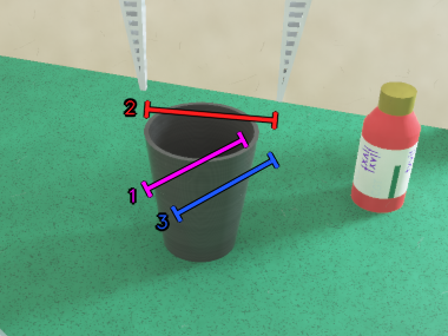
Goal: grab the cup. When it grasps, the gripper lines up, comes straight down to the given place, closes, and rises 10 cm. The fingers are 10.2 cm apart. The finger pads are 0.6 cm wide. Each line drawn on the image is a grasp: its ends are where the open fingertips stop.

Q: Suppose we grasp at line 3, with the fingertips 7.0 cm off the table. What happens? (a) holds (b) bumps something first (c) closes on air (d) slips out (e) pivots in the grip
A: d
